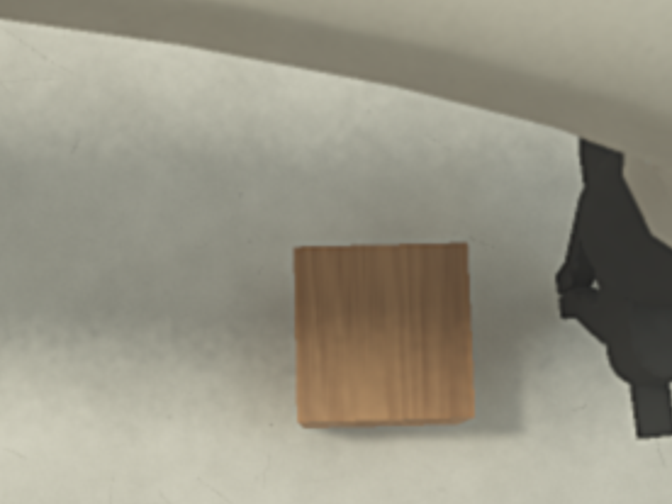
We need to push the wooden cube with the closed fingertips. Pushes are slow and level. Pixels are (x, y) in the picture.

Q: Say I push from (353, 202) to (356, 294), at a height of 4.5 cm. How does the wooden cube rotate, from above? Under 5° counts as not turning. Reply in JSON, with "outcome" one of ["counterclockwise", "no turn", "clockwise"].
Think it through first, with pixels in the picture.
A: In the picture, it goes mostly down.
The center of mass is at (380, 341). Projected to the push's height, it's at (381, 337).
The push's line passes left of the center of mass.
Pushing down, left of the center of mass, turns it counterclockwise.
Answer: {"outcome": "counterclockwise"}
